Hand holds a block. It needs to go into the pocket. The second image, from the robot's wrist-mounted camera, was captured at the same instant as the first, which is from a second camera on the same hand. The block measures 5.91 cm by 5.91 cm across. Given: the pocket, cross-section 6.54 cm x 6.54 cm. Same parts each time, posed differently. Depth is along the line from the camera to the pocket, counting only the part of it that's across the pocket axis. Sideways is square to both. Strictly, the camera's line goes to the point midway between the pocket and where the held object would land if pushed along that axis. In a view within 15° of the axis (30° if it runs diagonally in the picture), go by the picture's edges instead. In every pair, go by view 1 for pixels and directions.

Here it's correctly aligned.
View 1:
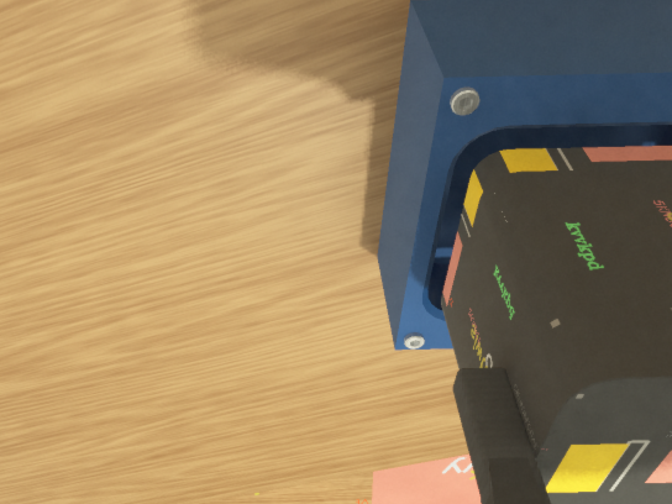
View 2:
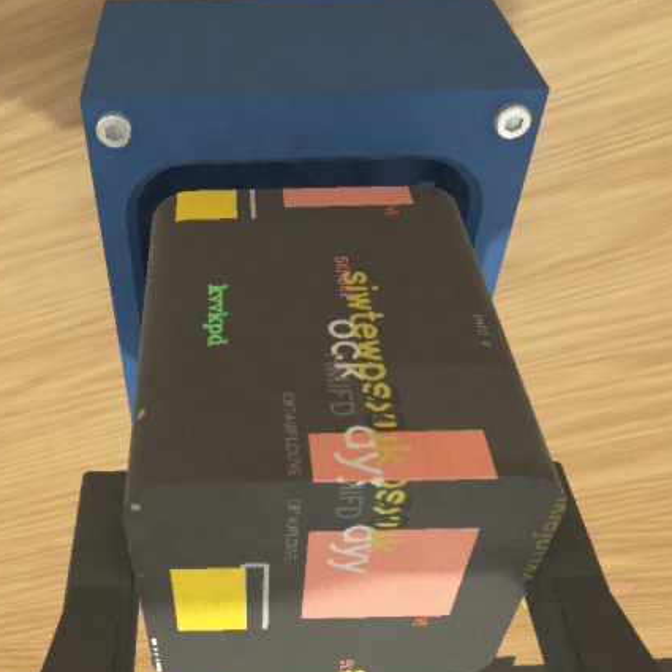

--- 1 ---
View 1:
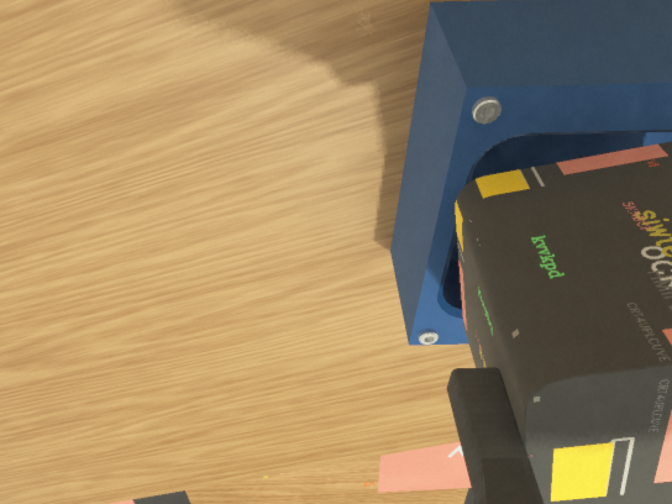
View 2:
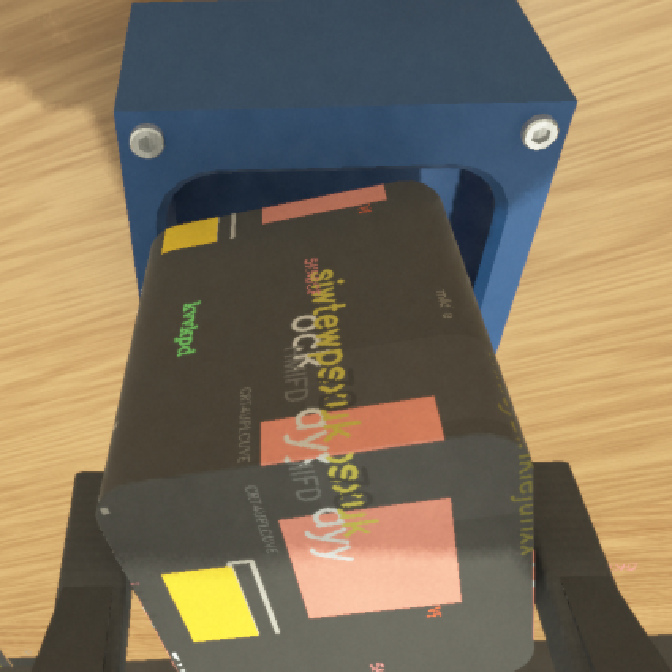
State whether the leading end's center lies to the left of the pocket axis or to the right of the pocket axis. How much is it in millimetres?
Left, 3.2 mm

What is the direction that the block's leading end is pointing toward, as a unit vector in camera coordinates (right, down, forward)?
[0.03, -0.64, 0.77]

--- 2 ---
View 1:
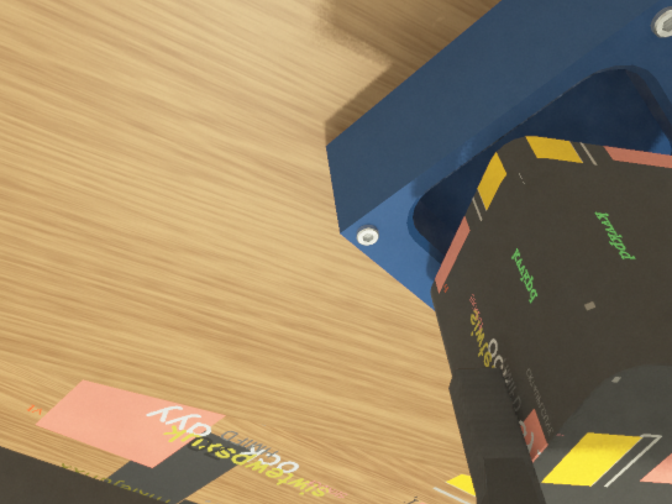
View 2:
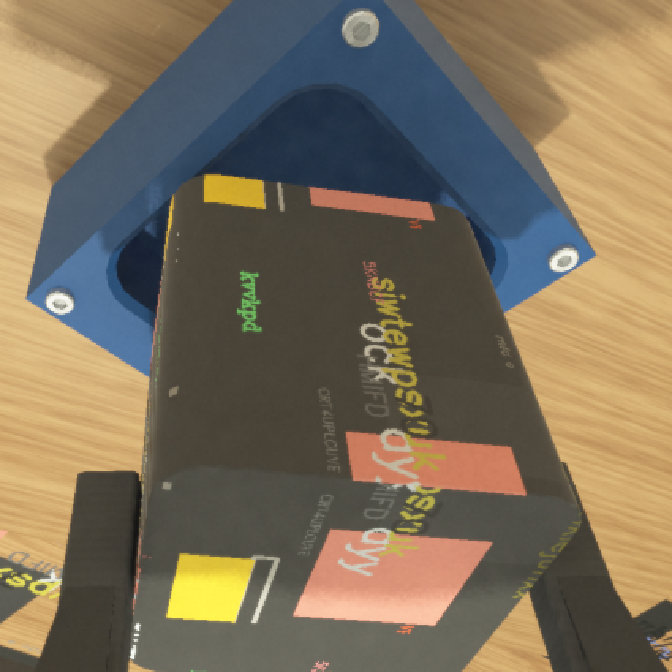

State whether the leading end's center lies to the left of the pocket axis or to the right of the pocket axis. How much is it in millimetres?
Left, 3.5 mm

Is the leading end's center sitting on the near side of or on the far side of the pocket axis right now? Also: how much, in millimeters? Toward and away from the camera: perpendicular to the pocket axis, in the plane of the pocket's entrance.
Far side, 0.1 mm

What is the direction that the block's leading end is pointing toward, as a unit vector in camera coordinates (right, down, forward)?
[-0.01, -0.70, 0.71]
